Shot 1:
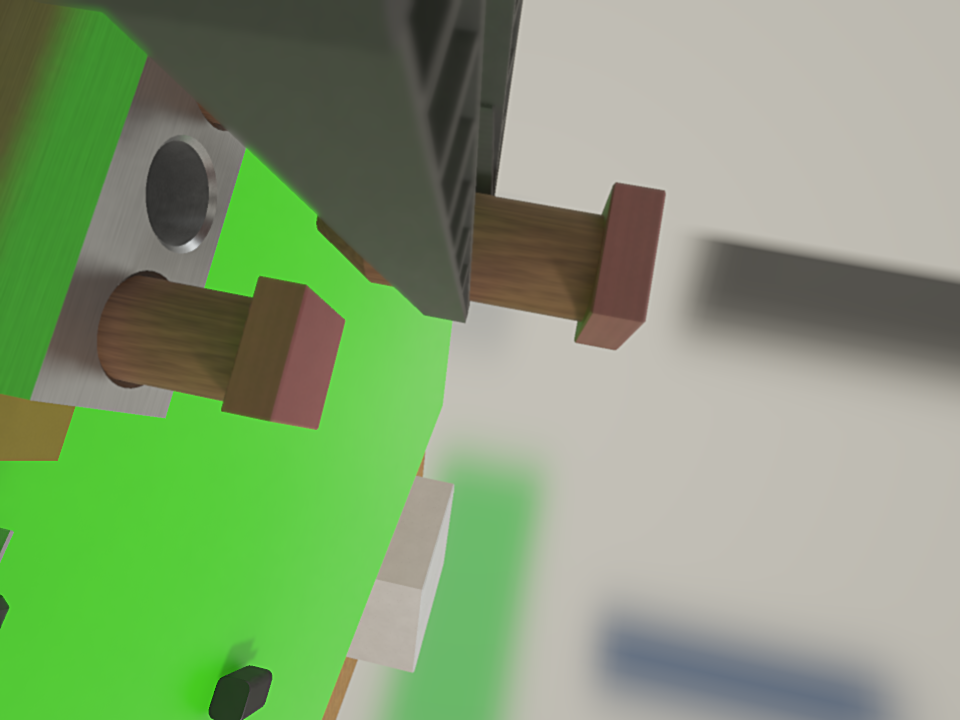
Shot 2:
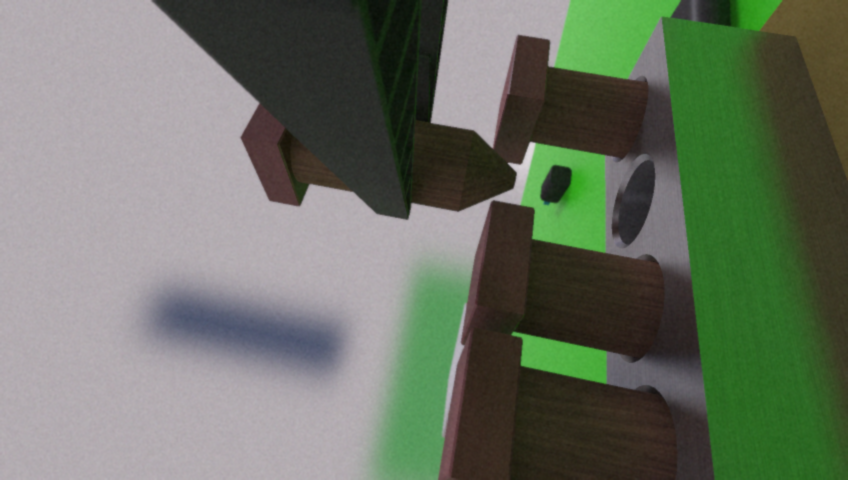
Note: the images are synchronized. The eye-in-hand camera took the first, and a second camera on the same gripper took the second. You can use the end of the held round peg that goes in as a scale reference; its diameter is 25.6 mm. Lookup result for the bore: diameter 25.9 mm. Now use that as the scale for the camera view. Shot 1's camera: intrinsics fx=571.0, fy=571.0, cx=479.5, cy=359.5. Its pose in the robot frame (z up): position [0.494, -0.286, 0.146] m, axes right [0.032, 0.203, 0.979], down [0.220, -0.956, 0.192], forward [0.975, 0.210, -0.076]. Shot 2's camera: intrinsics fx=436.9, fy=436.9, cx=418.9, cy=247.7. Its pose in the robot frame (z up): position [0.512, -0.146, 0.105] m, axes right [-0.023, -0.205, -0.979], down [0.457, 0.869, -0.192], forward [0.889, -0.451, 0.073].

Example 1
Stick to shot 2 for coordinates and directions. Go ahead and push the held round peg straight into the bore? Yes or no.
Yes. It's lined up and straight, so slide it straight in.
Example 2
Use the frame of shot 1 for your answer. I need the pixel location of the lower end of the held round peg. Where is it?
(320, 220)
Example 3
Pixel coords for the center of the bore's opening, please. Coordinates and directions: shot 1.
(184, 195)
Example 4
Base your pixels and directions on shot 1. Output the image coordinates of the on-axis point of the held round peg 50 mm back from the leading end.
(520, 256)
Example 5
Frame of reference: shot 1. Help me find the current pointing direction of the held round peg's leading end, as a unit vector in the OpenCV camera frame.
[-0.98, -0.19, 0.07]
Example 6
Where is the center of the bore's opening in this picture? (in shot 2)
(631, 201)
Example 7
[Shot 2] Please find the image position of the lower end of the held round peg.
(514, 180)
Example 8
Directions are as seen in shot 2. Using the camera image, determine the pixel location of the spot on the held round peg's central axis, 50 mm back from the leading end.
(358, 152)
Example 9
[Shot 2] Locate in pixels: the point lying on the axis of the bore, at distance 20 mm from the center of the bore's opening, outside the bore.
(565, 189)
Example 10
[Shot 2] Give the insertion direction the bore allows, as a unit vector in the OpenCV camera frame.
[0.98, 0.19, -0.07]
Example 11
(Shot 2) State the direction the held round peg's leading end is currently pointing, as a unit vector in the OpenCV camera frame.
[0.98, 0.19, -0.07]
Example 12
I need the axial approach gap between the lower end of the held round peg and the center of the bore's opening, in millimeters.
35.6 mm
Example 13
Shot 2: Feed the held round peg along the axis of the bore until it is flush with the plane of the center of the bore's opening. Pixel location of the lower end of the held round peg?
(631, 201)
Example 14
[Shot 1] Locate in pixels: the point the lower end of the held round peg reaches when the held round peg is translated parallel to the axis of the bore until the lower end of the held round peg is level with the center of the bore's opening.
(184, 195)
